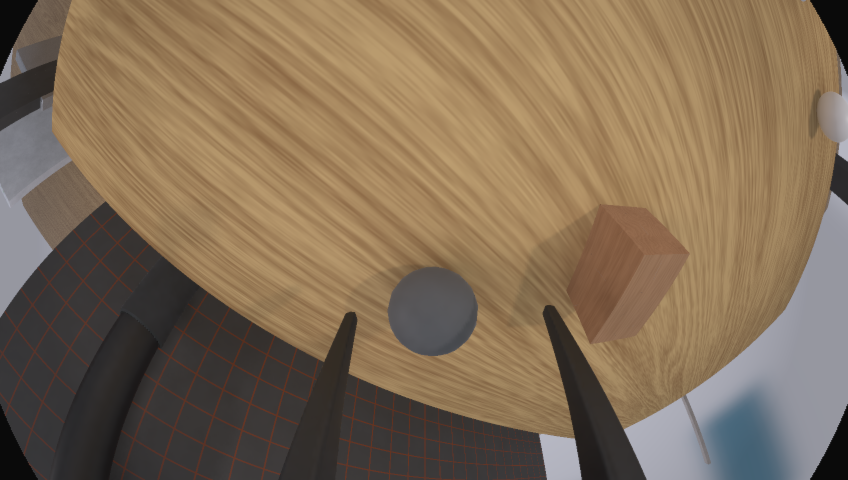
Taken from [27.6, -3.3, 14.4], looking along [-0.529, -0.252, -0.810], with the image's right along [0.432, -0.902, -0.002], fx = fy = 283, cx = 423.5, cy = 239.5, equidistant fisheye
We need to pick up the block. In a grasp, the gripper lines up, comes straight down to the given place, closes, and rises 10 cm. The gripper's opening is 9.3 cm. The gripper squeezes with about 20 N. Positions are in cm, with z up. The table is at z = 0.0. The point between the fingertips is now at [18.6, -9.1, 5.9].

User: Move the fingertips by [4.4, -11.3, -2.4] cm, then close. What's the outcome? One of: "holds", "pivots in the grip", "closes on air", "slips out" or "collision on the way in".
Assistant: holds

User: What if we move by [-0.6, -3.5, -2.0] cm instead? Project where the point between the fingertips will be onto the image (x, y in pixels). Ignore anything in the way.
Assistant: [496, 309]

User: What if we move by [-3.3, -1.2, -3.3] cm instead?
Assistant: [440, 310]
